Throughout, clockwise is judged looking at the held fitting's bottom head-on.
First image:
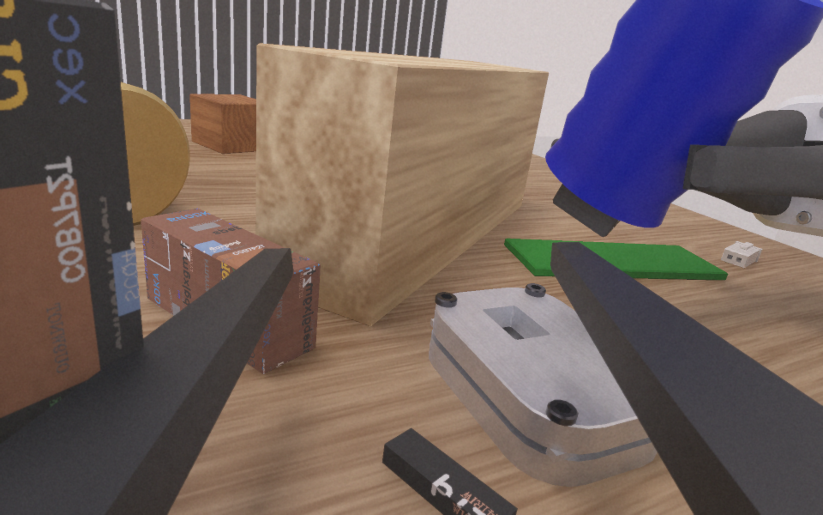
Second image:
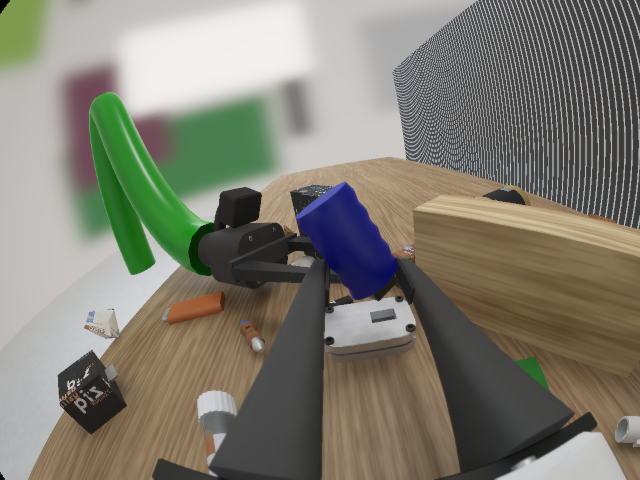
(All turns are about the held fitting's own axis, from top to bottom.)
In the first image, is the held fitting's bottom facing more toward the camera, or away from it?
Away

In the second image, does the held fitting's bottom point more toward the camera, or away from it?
Away

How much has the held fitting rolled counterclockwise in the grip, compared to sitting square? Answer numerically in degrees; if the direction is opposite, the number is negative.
-30
